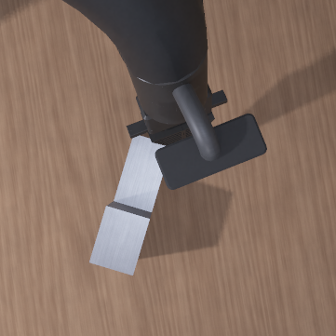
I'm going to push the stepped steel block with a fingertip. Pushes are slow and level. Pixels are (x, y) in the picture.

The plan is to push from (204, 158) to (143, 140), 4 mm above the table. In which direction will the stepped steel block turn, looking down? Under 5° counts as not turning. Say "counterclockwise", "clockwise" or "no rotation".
counterclockwise

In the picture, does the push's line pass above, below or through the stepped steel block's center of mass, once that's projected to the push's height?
Above it

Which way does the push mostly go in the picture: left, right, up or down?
left
